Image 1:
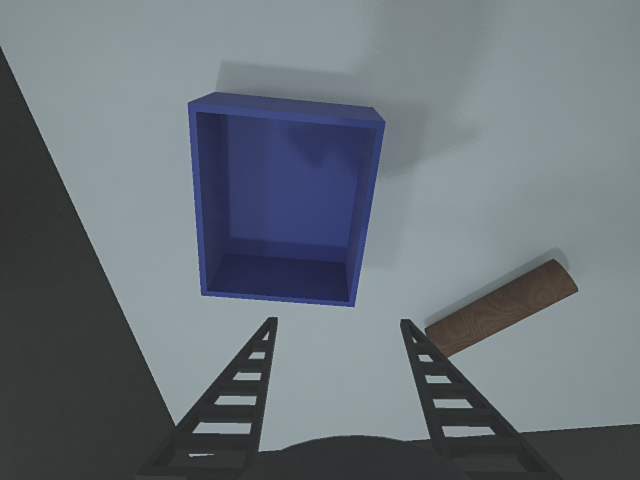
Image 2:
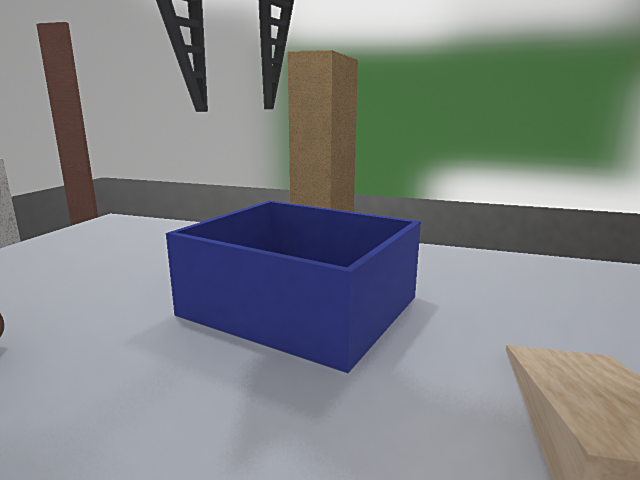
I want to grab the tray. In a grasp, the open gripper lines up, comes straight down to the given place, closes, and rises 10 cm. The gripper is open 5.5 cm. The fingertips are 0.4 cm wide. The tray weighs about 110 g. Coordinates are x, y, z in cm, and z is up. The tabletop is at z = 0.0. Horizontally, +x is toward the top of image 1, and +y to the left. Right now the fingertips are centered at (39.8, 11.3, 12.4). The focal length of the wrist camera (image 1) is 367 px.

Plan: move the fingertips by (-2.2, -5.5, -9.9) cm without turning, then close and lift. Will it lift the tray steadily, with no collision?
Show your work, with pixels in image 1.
Open fingertips: (371, 253) and (448, 254)
Their height above the table: 2.4 cm
Way in: a finger hits the tray at (360, 272).
Answer: No.
